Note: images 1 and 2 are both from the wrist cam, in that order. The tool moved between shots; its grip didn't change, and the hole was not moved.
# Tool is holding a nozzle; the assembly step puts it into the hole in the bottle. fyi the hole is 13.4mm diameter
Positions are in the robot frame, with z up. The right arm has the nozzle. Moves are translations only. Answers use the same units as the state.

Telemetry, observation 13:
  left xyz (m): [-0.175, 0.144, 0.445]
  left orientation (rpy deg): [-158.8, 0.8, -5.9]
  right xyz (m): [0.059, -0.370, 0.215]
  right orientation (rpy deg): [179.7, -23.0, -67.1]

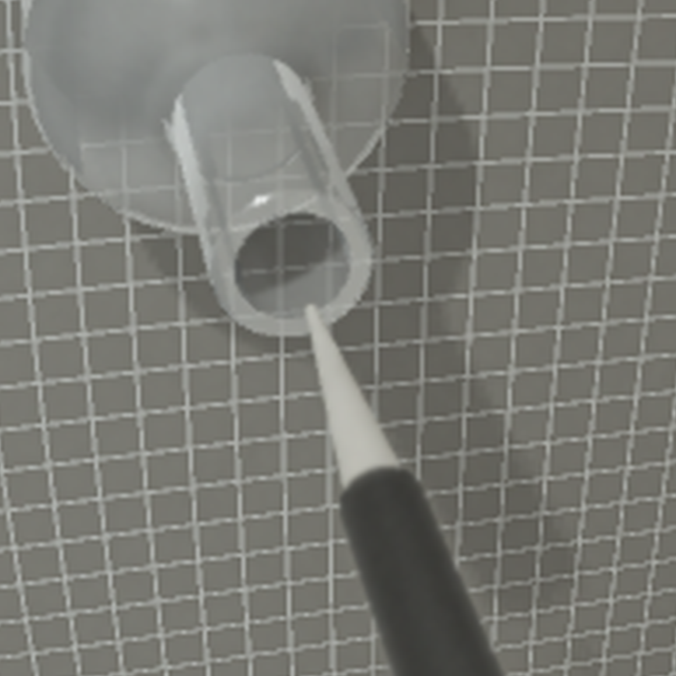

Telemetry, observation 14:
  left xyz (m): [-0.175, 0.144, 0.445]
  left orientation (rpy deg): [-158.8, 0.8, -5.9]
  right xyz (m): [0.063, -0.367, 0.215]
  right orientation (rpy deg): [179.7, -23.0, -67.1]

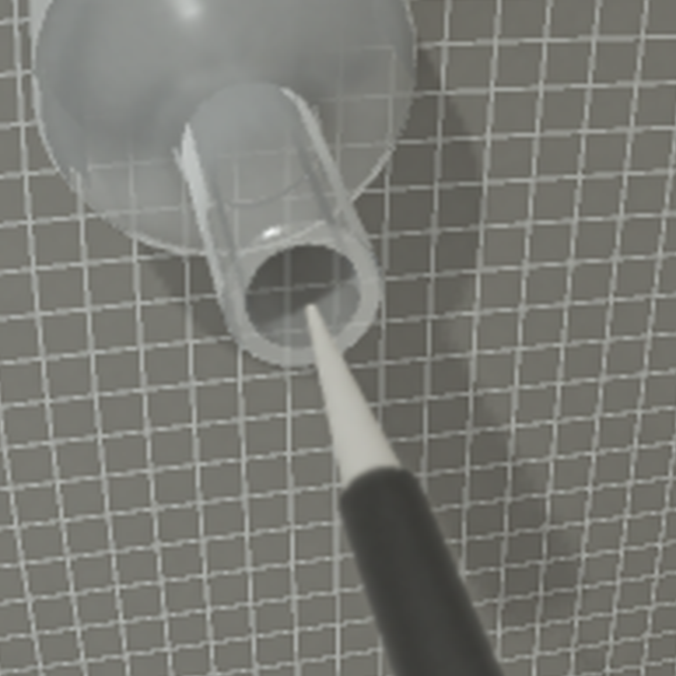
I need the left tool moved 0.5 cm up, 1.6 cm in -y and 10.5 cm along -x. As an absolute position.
[-0.280, 0.128, 0.450]
